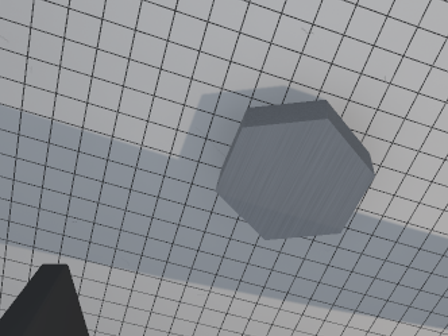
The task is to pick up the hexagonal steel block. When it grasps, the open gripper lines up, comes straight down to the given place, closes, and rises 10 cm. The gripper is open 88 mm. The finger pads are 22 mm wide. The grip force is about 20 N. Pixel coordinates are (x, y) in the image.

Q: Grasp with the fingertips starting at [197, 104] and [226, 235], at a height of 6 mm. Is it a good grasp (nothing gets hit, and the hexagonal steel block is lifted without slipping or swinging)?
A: No
